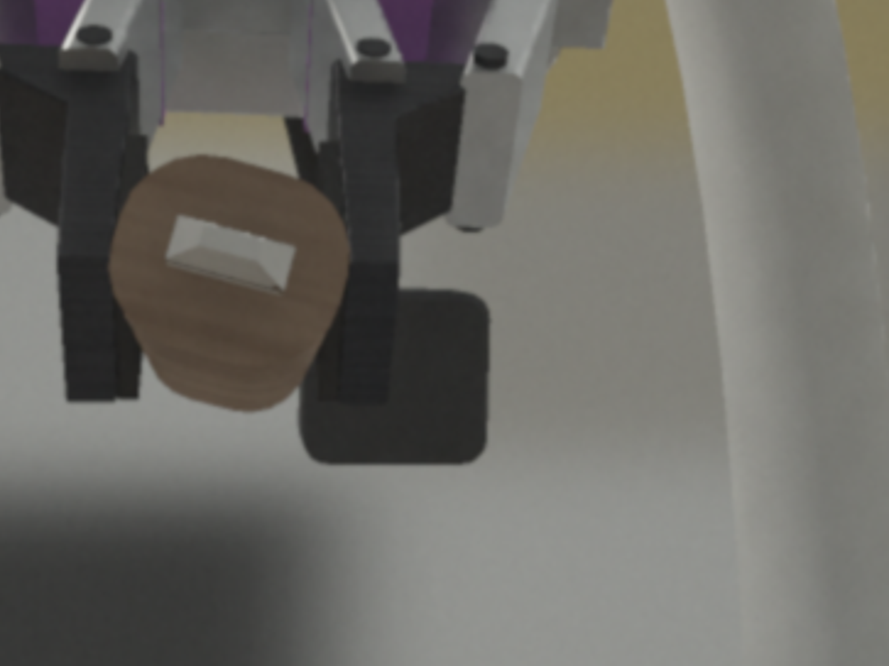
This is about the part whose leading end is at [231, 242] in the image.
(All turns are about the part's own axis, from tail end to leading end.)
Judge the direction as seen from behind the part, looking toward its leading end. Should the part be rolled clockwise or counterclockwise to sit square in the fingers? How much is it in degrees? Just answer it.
clockwise, 14°
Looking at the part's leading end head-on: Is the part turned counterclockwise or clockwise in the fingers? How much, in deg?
clockwise, 14°
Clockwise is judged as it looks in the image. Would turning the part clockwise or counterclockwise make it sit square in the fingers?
counterclockwise
